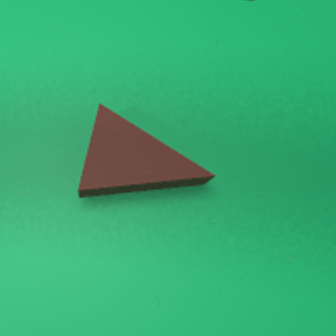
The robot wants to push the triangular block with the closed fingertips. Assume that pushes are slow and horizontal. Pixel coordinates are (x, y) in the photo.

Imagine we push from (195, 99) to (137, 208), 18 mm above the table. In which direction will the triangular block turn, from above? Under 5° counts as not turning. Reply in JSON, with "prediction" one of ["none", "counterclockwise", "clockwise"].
{"prediction": "clockwise"}
